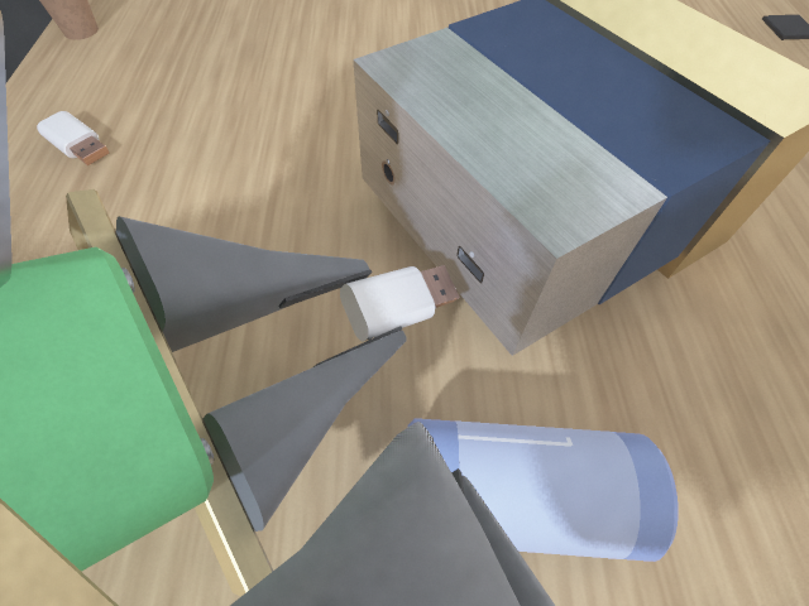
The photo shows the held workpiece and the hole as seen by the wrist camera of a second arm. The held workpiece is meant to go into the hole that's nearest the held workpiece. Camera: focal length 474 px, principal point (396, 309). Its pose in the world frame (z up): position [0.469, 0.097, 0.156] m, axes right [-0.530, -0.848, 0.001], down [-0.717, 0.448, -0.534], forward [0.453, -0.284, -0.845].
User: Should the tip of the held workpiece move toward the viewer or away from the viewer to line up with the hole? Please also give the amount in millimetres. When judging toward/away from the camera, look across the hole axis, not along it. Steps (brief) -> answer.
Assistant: Tip at (448, 283), hole at (470, 264)
Gap along the axis ≈ 8.1 mm
Pushed straight in, it lands at (468, 273)
Its miss has a component of 5.5 px away from the viewer
Scale that way ≈ 1.37 px/mm
Offset = 5.5 / 1.37 = 4.0 mm
Final answer: toward, 4.0 mm

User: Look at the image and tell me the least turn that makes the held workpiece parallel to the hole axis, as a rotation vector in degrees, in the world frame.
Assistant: [-19, 0, -1]

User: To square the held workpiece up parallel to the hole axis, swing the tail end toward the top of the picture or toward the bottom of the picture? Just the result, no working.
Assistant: down

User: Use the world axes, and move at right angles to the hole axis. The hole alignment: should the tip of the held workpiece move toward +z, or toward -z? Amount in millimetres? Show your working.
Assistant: Move toward the bottom of the picture ≈ -2.3 mm, along [-0.88, 0.00, -0.48]
Move away from the viewer ≈ -4.1 mm, along [0.48, 0.00, -0.88]
z: -2.3 × -0.48 + -4.1 × -0.88 = 4.7 mm
Final answer: +z, 4.7 mm

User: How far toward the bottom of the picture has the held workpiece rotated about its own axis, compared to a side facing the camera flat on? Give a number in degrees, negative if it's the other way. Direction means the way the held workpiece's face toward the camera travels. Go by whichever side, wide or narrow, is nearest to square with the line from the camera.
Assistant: -12

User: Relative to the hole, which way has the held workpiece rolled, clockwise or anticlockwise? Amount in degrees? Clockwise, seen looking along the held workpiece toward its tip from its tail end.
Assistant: clockwise, 21°

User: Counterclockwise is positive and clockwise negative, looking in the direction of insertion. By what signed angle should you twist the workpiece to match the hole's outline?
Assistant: +21°

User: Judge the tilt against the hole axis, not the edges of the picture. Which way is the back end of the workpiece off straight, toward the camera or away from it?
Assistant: Toward the camera, by 17°.

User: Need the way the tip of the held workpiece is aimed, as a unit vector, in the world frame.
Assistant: [0.01, -0.94, -0.33]

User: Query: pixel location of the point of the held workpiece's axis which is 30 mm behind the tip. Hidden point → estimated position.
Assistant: (374, 306)

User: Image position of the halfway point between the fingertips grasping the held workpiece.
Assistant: (382, 301)

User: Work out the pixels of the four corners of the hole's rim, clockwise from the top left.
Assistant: (459, 247), (483, 273), (480, 282), (458, 256)

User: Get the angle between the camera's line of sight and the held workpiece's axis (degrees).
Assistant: 50°

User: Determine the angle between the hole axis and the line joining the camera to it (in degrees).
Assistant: 63°

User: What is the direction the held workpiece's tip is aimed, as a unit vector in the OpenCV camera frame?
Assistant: [0.80, -0.26, 0.55]
